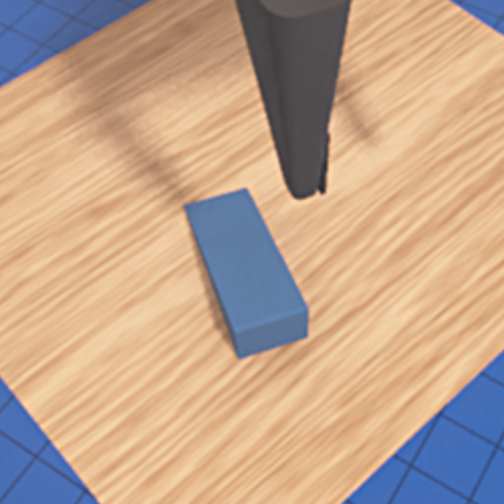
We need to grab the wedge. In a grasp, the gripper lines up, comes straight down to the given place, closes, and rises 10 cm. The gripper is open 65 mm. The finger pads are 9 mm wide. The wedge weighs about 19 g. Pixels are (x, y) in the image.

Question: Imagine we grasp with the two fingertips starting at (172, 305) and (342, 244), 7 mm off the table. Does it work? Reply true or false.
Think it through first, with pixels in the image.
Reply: Way in: clear.
The fingers overlap it by 8 mm from their tips.
Width at the pads: 25 mm
Once gripped, the pads press on it head-on.
Weight: about 19 g
Center of mass: (249, 279), 0 mm horizontally from the middle of where it's gripped
The pads can hold that.
Answer: true
